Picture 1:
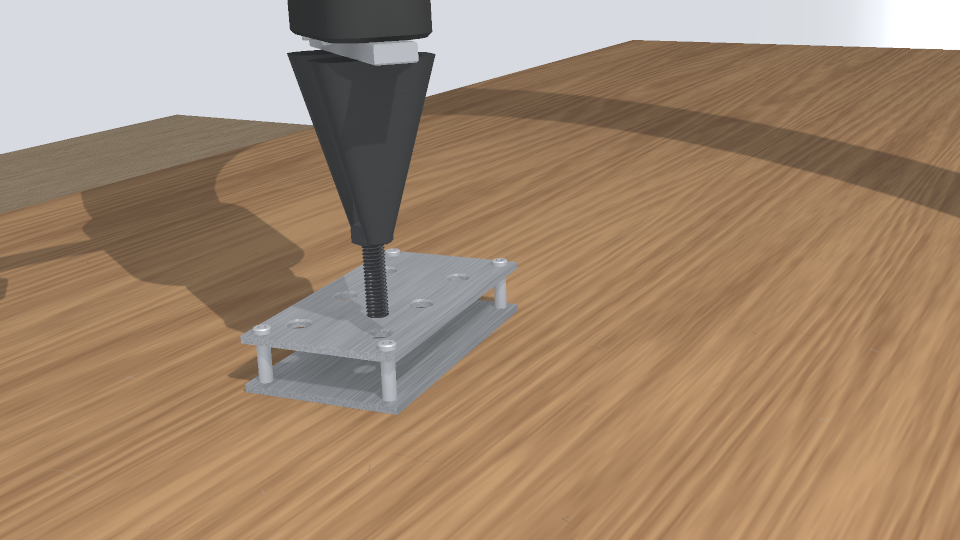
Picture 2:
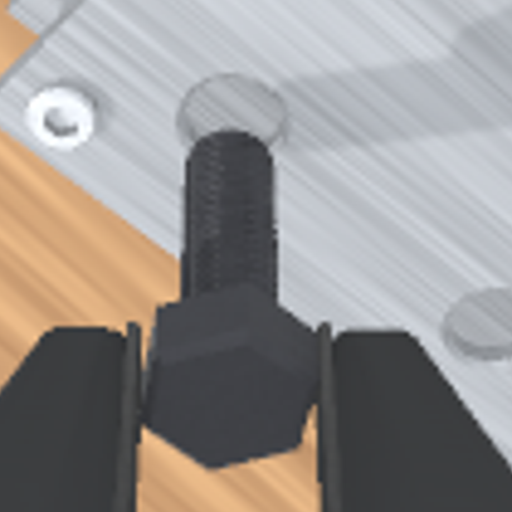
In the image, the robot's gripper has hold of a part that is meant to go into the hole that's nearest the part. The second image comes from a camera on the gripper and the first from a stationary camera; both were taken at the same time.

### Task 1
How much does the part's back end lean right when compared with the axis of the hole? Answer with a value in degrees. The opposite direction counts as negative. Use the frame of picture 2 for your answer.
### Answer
2.4

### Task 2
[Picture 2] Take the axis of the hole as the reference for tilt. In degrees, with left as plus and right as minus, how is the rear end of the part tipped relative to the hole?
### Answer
-2.4°

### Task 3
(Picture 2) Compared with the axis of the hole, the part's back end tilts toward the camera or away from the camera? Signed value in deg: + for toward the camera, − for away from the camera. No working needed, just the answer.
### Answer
0.5
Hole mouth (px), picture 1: (378, 333)
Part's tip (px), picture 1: (377, 315)
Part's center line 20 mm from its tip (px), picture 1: (373, 259)
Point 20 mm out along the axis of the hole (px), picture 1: (375, 278)
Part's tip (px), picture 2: (229, 165)
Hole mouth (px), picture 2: (233, 124)
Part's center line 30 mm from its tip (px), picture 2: (228, 385)
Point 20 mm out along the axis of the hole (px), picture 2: (222, 255)
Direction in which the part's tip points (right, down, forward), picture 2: [0.01, -0.65, 0.76]
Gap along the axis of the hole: 6.7 mm
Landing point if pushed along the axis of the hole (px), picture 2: (233, 124)
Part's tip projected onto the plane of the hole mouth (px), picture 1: (378, 333)
